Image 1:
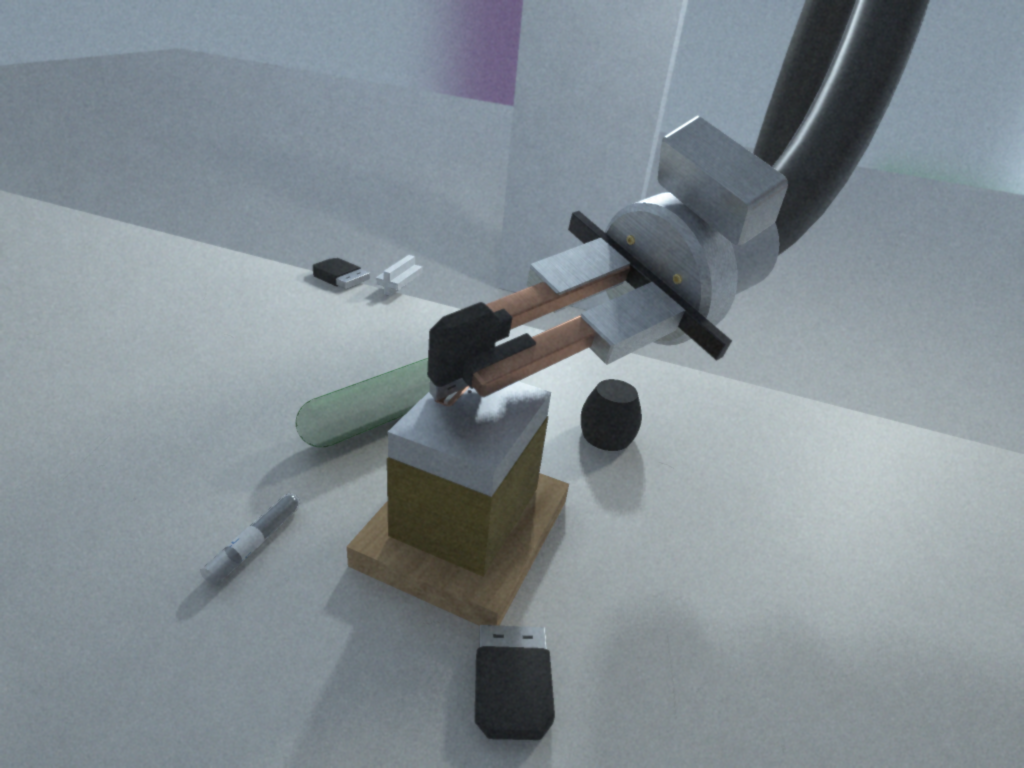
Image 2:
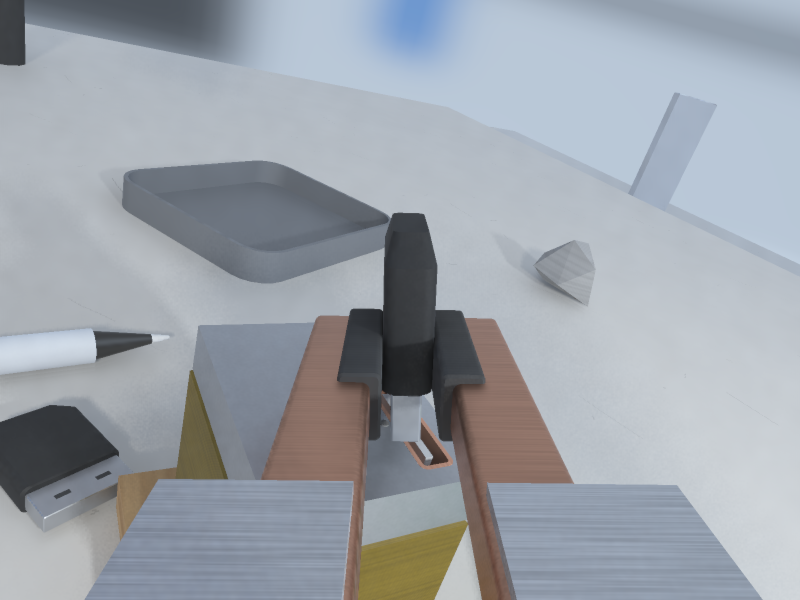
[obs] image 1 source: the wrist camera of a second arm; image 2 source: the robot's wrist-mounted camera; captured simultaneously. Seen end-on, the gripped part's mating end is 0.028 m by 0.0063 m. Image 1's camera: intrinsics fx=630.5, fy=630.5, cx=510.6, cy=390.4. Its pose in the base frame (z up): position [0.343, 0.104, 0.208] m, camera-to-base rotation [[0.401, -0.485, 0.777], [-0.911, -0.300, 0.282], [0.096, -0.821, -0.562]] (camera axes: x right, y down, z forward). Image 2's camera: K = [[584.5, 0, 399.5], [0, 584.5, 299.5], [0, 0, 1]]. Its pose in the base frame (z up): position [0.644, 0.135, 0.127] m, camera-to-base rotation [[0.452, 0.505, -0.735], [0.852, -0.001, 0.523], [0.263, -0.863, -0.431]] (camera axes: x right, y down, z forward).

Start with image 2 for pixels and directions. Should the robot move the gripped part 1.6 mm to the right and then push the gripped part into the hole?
No. Swing the gripped part's back end 15° to the right and 5° nearer to the camera, pivoting on its tip. Turn it 28° anticlockwise, as seen from its back end. Then make that move, and slide it straight in.
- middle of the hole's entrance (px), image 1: (457, 387)
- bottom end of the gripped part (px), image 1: (458, 384)
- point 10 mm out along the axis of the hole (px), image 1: (458, 369)
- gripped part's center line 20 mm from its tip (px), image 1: (461, 355)
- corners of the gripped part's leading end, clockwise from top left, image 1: (428, 392), (480, 368), (487, 377), (436, 401)
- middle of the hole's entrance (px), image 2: (407, 421)
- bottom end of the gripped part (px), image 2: (403, 409)
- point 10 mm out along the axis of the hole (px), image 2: (418, 386)
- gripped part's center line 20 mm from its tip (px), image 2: (406, 329)
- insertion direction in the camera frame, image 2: [-0.26, 0.86, 0.43]
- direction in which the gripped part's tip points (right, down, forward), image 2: [-0.03, 0.95, 0.32]
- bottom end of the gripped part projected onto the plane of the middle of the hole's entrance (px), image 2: (400, 418)
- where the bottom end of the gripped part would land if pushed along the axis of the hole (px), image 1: (458, 389)
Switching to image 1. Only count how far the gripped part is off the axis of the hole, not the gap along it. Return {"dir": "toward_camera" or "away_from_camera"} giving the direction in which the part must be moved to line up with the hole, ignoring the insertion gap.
{"dir": "away_from_camera"}
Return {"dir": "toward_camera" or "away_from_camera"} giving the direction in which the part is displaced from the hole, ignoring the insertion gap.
{"dir": "toward_camera"}
